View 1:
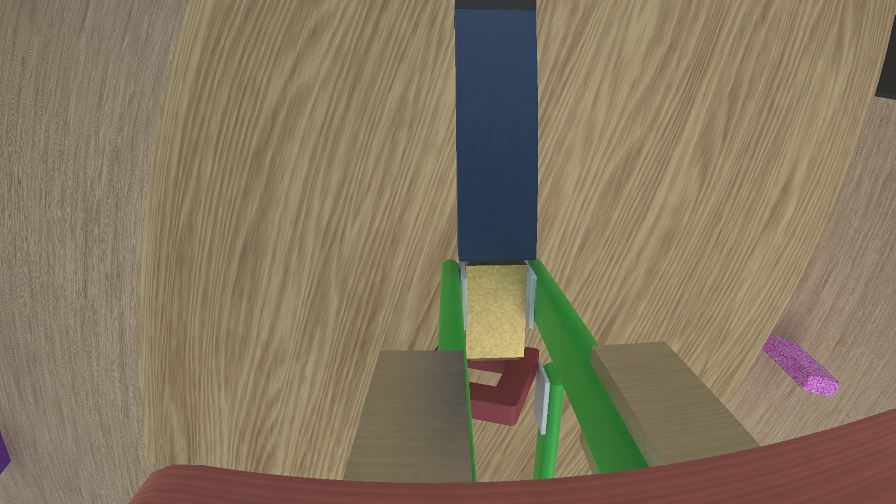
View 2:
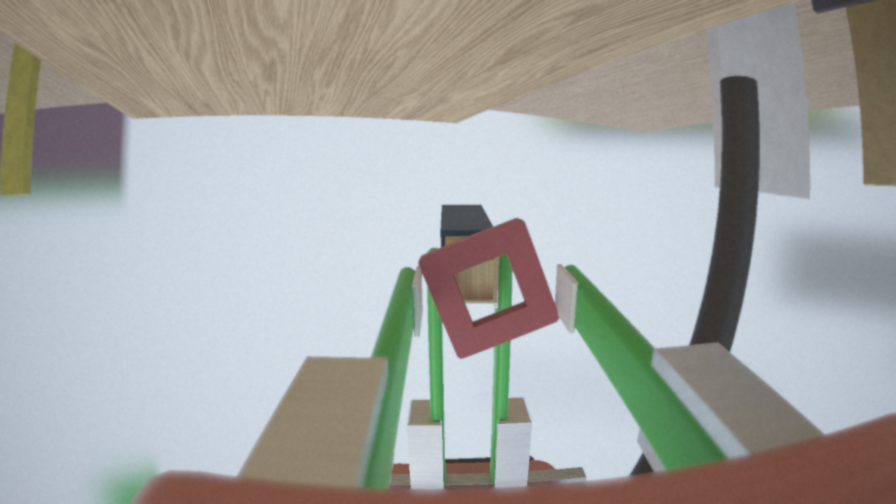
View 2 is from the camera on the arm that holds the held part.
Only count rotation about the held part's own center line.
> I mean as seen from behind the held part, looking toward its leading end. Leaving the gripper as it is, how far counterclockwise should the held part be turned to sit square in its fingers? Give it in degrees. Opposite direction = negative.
-21
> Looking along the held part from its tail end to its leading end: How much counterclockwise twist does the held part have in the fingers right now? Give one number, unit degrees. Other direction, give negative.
21
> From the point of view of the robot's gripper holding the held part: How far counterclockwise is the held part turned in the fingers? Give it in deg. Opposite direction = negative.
21
